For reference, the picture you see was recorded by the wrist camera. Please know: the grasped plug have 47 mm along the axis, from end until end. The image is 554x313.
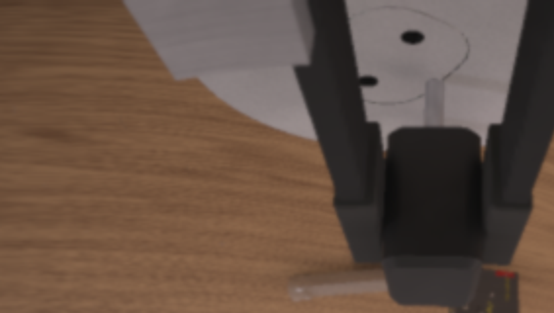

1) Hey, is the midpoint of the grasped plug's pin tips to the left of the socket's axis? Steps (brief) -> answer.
Tip at (434, 105), socket at (388, 60)
Gap along the axis ≈ 2.0 mm
Pushed straight in, it lands at (434, 99)
Its miss has a component of 47.0 px right
Scale that way ≈ 4.47 px/mm
Offset = 47.0 / 4.47 = 10.5 mm
So: No

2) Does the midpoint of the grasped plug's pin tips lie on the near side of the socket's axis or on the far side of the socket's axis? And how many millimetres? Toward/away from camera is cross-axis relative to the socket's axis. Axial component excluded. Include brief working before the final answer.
Tip at (434, 105), socket at (388, 60)
Gap along the axis ≈ 2.0 mm
Pushed straight in, it lands at (434, 99)
Its miss has a component of 37.7 px to the far side
Scale that way ≈ 2.5 px/mm
Offset = 37.7 / 2.5 = 15.1 mm
So: 15.1 mm to the far side

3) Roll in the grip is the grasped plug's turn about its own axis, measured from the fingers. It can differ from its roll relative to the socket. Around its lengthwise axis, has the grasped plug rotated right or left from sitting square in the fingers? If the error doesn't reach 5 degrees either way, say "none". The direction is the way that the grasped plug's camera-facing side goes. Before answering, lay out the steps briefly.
Across its tip, its midline runs from (425, 105) to (443, 105)
Square in the fingers, that would run from (425, 105) to (443, 105)
So it's rolled about 0°
So: none

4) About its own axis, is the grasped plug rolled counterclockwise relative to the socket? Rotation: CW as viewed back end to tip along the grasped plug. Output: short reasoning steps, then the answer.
Across its tip, its midline runs from (425, 105) to (443, 105)
Matched to the socket, that would run from (427, 102) to (441, 108)
So it's rolled about 33° counterclockwise
So: Yes

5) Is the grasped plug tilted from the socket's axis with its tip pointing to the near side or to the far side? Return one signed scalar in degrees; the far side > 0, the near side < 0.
0
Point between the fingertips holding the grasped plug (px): (432, 226)
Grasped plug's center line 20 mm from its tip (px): (433, 176)
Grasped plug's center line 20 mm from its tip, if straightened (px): (433, 176)
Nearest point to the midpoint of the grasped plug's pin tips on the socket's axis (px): (388, 67)
